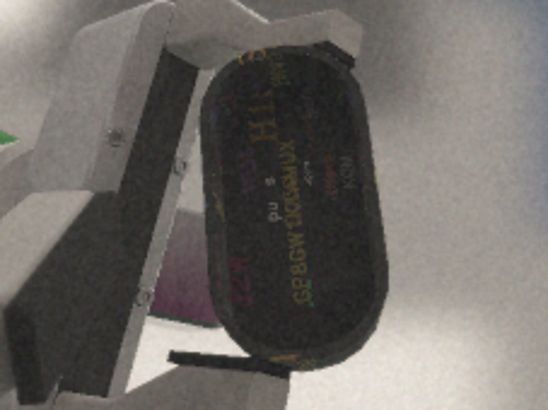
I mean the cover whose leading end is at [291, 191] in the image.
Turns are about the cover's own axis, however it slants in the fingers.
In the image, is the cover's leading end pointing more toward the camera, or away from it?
toward
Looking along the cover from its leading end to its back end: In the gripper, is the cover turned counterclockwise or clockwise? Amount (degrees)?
18° counterclockwise
